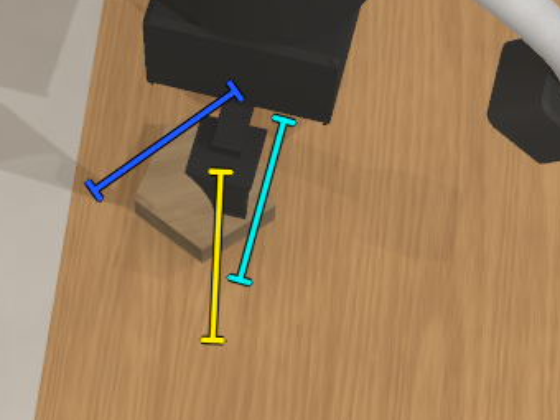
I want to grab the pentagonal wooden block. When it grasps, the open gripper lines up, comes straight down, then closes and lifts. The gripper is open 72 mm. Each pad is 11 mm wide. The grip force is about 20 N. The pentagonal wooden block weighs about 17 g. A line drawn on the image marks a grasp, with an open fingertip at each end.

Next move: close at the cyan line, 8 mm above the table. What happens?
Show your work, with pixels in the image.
Open fingertips: (239, 279) and (284, 120)
Way in: clear.
The fingers overlap it by 6 mm from their tips.
They meet a corner or a slope.
That's too steep for friction to hold.
Answer: It slips out as the fingers close.
